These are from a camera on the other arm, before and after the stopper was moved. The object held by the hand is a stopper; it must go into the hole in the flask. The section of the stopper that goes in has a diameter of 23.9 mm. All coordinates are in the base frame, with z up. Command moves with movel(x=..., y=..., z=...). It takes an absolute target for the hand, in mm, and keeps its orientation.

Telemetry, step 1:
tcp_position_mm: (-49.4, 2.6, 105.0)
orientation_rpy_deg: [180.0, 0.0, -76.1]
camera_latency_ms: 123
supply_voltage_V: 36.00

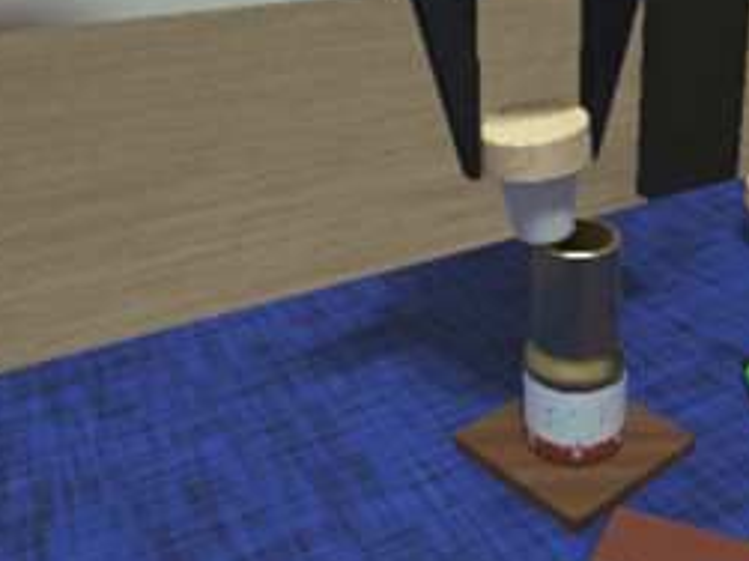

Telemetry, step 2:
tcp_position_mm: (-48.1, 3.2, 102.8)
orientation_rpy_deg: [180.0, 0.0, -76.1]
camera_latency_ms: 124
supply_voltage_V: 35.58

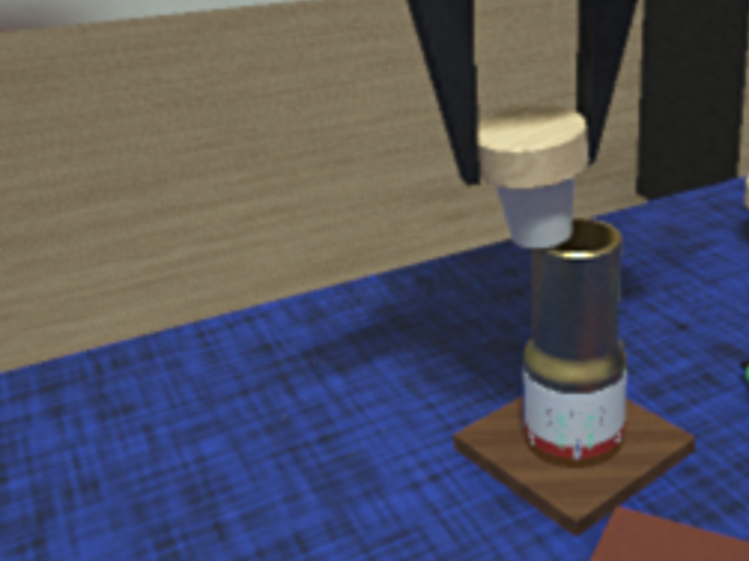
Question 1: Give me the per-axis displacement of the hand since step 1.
(1.3, 0.6, -2.2)
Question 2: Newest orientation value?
[180.0, 0.0, -76.1]
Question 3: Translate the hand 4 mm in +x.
movel(x=-44.1, y=3.2, z=102.8)
